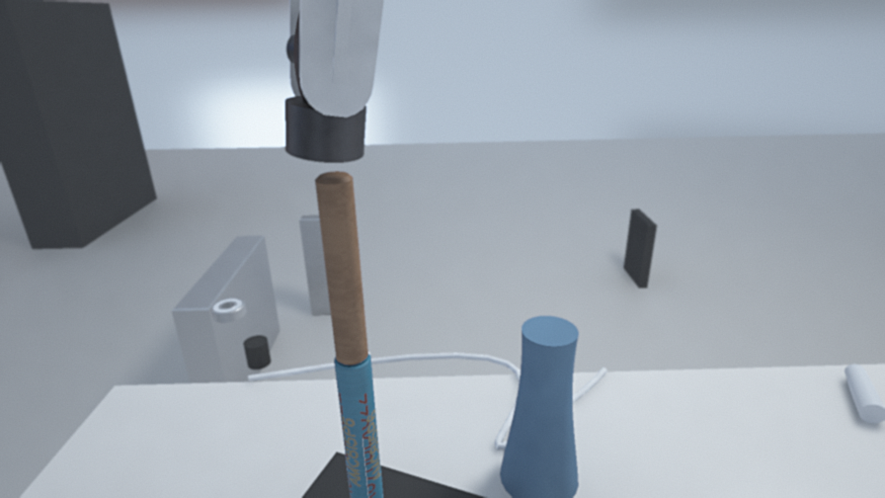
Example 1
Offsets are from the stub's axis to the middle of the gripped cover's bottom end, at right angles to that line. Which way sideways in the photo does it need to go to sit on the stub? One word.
right

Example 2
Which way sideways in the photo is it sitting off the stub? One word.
left

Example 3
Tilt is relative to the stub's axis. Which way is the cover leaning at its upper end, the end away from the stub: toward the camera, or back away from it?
Toward the camera

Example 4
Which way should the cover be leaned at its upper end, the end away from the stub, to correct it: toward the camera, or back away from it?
Back away from it

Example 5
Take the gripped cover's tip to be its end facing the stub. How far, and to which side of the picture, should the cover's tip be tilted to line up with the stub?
8° to the right

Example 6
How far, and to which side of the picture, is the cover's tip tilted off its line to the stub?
8° to the left

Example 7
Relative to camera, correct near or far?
Far

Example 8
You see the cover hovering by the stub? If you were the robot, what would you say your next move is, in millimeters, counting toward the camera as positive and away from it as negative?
-3.6 mm

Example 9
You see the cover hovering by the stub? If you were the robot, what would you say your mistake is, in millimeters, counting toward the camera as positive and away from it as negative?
+3.6 mm
